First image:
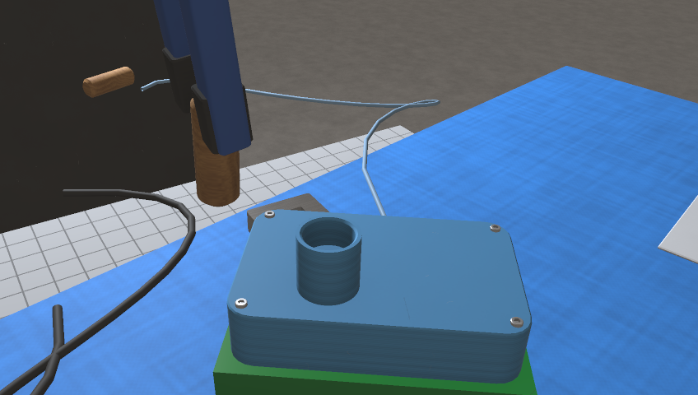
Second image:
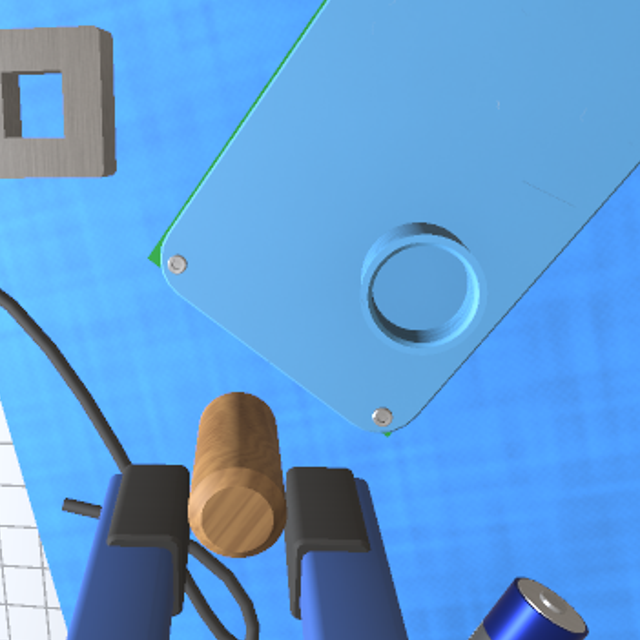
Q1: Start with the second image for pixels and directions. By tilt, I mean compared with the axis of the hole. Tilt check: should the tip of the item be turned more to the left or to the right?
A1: right
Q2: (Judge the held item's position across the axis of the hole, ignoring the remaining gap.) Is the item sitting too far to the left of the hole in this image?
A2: Yes
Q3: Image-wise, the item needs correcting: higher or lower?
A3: Higher
